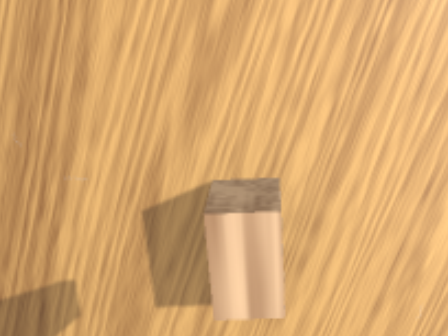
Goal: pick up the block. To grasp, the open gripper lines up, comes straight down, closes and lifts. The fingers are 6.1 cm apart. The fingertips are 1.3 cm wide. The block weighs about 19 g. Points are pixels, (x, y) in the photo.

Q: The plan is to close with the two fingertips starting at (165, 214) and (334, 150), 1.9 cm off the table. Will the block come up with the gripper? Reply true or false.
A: false
